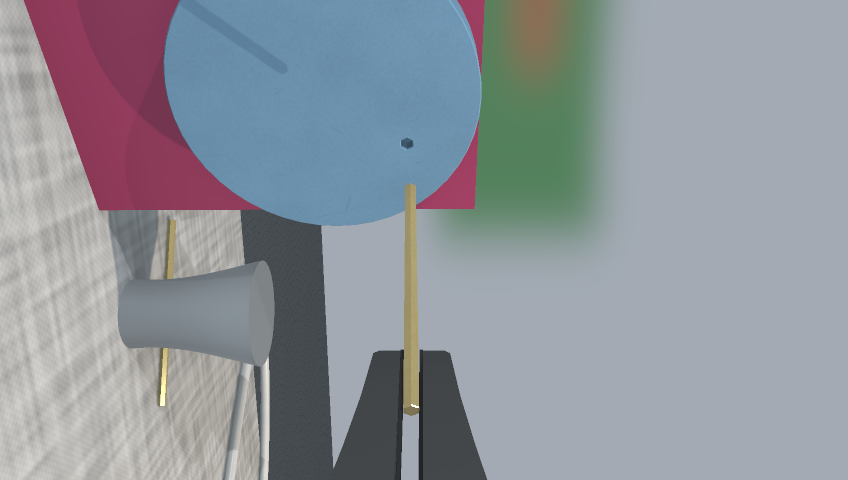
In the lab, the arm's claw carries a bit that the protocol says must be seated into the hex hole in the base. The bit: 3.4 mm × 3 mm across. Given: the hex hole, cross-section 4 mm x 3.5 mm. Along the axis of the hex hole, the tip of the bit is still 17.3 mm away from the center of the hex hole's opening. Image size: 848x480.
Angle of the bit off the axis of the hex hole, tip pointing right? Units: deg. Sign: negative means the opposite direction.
-1
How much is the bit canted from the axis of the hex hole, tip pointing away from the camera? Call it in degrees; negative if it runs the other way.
0
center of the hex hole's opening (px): (406, 143)
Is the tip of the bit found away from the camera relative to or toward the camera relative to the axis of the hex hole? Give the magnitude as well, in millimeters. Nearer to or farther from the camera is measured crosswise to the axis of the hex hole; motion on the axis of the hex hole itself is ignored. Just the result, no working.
away, 4.4 mm
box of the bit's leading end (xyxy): [405, 182, 415, 192]
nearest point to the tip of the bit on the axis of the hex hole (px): (405, 174)
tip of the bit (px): (410, 187)
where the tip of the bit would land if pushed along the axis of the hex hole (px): (411, 157)
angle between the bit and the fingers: 1°
